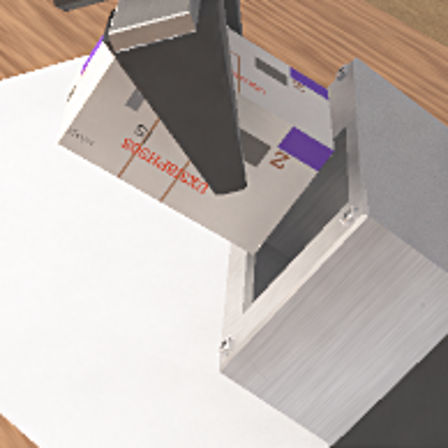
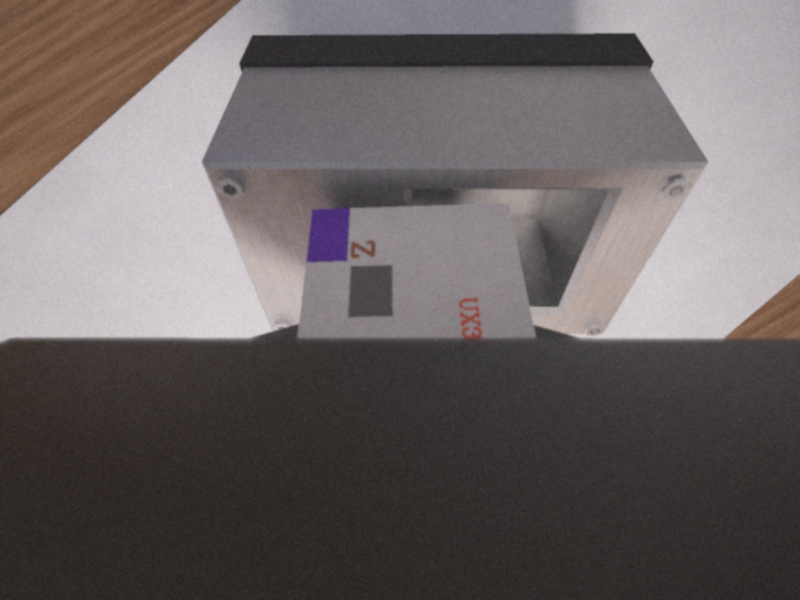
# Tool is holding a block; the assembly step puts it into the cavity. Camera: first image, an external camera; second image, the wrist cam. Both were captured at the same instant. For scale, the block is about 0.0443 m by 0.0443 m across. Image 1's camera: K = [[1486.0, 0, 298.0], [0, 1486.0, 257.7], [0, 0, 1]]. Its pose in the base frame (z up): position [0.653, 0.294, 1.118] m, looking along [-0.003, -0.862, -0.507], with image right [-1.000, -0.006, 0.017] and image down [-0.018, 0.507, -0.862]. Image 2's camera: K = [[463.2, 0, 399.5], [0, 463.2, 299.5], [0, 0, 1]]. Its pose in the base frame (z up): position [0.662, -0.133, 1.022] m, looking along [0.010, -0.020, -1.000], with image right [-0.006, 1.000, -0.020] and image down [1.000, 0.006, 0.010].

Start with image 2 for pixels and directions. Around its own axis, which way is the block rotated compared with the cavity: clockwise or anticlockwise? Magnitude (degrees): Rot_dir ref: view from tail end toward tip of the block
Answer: 1 degree anticlockwise
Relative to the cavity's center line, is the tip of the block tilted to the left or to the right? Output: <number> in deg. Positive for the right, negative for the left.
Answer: -1
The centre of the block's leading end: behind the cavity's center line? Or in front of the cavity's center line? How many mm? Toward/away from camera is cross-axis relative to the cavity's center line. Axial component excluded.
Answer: 6 mm in front
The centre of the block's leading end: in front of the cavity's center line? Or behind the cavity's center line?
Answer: In front
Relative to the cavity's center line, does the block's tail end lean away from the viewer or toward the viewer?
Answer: Away
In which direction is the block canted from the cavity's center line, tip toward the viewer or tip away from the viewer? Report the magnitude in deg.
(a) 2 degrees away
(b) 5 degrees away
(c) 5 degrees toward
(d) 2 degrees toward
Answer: c
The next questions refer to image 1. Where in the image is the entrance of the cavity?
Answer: (295, 217)
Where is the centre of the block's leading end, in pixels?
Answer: (291, 171)
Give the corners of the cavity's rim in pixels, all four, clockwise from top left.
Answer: (341, 132), (344, 202), (246, 307), (251, 231)
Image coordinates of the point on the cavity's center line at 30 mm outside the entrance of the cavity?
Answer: (218, 163)
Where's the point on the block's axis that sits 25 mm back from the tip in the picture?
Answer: (226, 132)
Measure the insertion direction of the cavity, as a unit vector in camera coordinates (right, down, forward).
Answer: [0.78, 0.54, 0.31]
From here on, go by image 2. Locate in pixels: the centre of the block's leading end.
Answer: (410, 265)
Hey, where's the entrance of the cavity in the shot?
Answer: (496, 261)
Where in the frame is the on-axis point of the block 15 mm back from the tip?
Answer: (412, 313)
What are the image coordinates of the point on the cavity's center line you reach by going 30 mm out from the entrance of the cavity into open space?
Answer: (510, 356)
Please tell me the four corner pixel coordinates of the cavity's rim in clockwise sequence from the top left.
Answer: (412, 194), (611, 195), (559, 312), (410, 311)
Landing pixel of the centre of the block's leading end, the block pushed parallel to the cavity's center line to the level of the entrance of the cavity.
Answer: (410, 254)
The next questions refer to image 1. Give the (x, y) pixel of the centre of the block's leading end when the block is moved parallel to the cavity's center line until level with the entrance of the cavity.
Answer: (300, 177)
